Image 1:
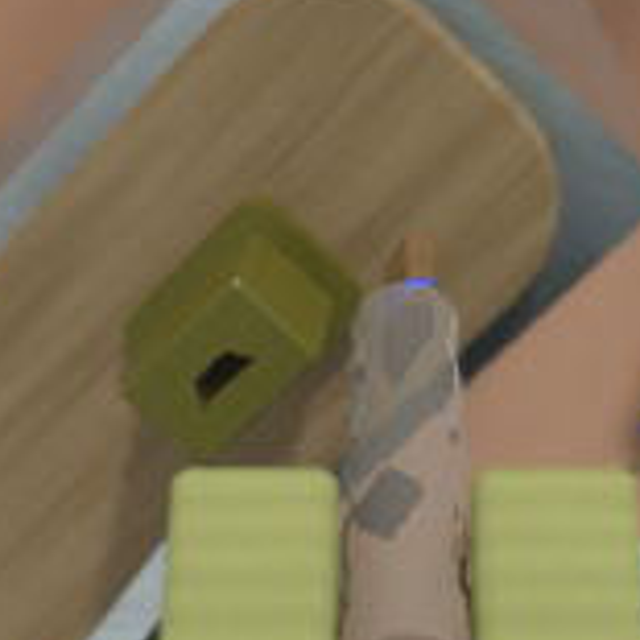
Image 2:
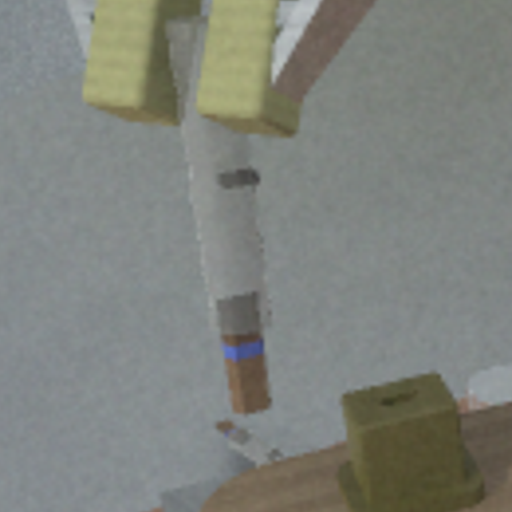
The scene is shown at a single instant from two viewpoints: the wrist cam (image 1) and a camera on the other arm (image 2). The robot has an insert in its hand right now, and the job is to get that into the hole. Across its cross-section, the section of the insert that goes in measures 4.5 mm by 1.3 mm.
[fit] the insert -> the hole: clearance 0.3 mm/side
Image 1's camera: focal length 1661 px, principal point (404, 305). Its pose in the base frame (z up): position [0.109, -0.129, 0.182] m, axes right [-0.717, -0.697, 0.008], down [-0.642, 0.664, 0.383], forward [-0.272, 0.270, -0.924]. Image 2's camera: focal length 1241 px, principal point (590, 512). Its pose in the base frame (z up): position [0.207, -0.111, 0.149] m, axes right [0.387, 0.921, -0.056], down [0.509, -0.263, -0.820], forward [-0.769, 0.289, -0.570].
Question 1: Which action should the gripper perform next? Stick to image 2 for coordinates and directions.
Tilt the insert's rear end 4° left and 9° towards the camera, pivoting on its tip. Turn it 13° clockwise, as seen from its rear end. Shift the insert 15.7 mm right. Then guide it straight in.
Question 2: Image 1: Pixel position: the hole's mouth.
(218, 377)
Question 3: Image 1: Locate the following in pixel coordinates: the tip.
(404, 251)
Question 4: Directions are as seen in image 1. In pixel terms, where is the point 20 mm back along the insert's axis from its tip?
(404, 424)
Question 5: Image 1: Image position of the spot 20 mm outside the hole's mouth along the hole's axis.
(165, 511)
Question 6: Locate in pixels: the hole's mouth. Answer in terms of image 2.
(398, 398)
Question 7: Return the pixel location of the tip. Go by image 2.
(254, 410)
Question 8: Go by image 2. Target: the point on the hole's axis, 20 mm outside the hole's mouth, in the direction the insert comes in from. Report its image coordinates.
(374, 235)
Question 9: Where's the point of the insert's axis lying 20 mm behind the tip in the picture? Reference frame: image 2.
(229, 231)
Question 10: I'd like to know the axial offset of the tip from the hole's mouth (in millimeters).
1.4
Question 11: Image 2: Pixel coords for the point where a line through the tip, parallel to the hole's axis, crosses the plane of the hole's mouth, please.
(257, 420)
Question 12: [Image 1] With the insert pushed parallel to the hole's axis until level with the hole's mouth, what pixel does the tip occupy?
(405, 245)
